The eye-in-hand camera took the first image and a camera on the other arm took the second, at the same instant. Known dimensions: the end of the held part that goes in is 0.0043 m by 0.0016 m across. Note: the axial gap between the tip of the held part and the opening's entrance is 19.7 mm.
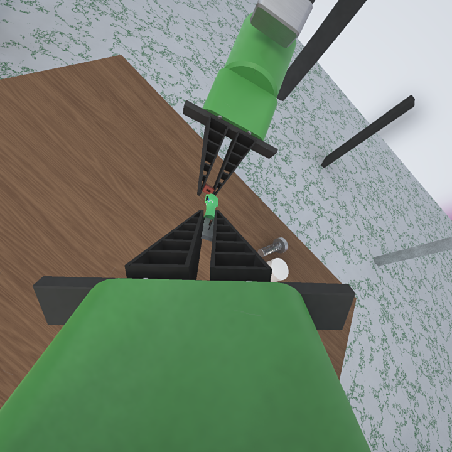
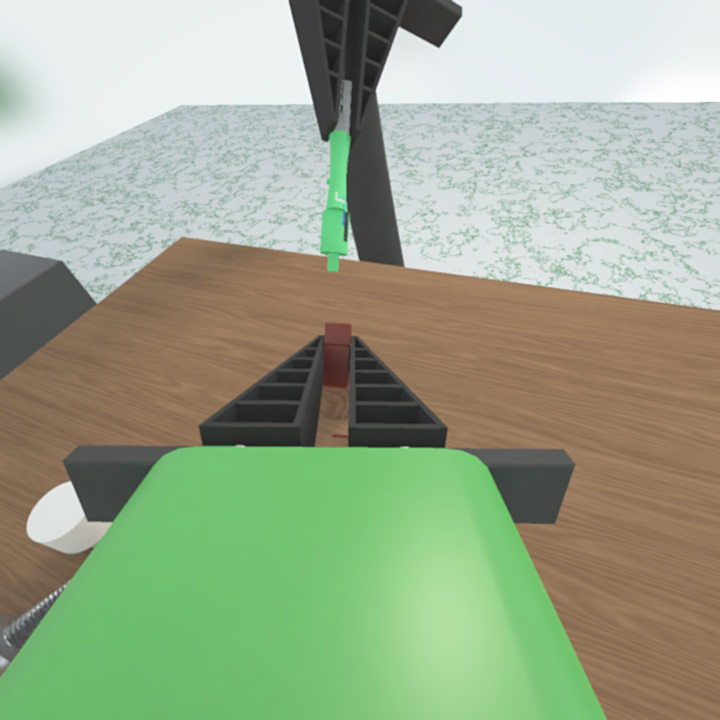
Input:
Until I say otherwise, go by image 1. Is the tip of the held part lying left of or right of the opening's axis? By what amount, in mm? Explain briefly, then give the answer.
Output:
Leading end at [212, 194], opening at [208, 190]
Gap along the axis ≈ 19.7 mm
Pushed straight in, it lands at [211, 191]
Its miss has a component of 3.2 px right
Scale that way ≈ 1.04 px/mm
Offset = 3.2 / 1.04 = 3.1 mm
Answer: right, 3.1 mm
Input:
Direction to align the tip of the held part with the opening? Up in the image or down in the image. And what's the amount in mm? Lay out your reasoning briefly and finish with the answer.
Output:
Leading end at [212, 194], opening at [208, 190]
Gap along the axis ≈ 19.7 mm
Pushed straight in, it lands at [211, 191]
Its miss has a component of 1.3 px down in the image
Scale that way ≈ 1.04 px/mm
Offset = 1.3 / 1.04 = 1.2 mm
Answer: up, 1.2 mm
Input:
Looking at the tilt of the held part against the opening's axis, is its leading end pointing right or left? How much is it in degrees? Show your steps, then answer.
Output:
Leading end at [212, 194]
50 mm back along its center line: [209, 216]
If it were straight, that would be at [215, 204]
The difference has a component of 5.5 px left
At about 1.46 px/mm, that's 5.5 / 1.46 = 3.8 mm
Its tail end leans asin(3.8 / 50) = 4° that way, so its leading end points right
Answer: right, 4 degrees
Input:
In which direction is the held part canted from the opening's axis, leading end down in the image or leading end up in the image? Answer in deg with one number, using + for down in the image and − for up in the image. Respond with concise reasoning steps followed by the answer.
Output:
Leading end at [212, 194]
50 mm back along its center line: [209, 216]
If it were straight, that would be at [215, 204]
The difference has a component of 12.4 px down in the image
At about 1.44 px/mm, that's 12.4 / 1.44 = 8.6 mm
Its tail end leans asin(8.6 / 50) = 10° that way, so its leading end points up in the image
Answer: -10
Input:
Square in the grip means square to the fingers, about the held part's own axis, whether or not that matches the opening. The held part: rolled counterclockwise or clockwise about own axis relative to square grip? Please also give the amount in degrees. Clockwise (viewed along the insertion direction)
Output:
Can't tell exactly from this view: probably between 39 degrees clockwise and 14 degrees counterclockwise. I'd look again from closer, or from another side.
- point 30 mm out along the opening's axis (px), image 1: [209, 194]
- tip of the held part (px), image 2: [332, 271]
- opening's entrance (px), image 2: [339, 323]
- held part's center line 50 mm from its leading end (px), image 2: [339, 152]
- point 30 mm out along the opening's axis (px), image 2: [342, 245]
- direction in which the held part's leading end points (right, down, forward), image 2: [-0.04, 0.99, -0.12]
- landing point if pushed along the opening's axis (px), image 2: [330, 322]
